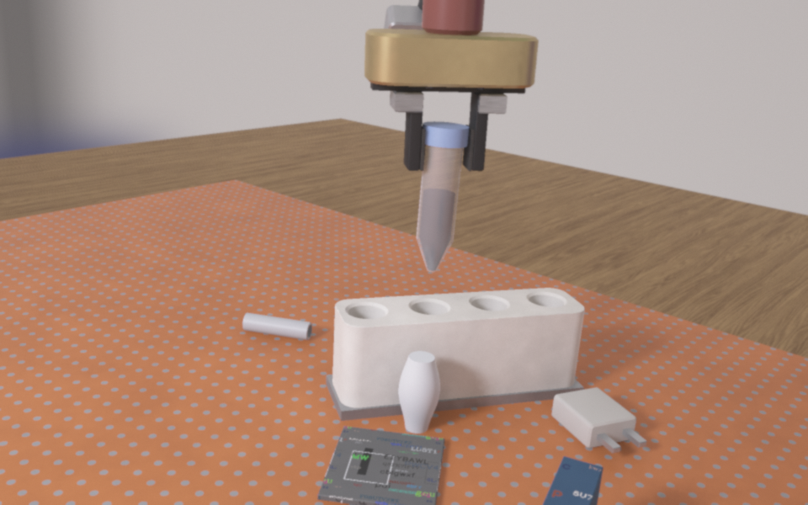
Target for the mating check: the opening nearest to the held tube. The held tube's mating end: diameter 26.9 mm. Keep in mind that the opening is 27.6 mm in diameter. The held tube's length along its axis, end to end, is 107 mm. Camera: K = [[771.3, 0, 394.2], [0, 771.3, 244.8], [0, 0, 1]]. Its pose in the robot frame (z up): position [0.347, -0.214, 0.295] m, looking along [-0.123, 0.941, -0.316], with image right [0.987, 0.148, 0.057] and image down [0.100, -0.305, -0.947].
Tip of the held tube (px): [431, 270]
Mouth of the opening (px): [429, 306]
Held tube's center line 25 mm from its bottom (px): [434, 238]
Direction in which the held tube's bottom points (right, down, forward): [-0.08, 0.95, 0.30]
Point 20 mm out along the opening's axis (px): [431, 281]
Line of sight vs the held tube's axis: 71°
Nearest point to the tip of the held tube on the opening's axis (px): [432, 271]
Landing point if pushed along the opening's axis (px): [428, 305]
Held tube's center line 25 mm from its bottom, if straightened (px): [434, 238]
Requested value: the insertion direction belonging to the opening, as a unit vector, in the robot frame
[0.00, 0.00, -1.00]
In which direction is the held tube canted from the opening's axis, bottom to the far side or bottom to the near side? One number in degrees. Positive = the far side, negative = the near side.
-1
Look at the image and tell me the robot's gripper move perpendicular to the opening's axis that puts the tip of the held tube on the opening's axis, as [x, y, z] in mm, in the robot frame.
[0.6, -1.7, 0.0]
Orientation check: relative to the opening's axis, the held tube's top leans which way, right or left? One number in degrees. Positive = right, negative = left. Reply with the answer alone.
1
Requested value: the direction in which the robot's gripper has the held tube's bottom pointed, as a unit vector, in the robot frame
[-0.02, -0.02, -1.00]
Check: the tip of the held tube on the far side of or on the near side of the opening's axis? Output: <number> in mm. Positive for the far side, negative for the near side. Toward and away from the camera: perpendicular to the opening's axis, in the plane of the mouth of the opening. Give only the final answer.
1.7
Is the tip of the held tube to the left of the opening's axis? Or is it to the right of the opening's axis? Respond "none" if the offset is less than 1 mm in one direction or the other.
none
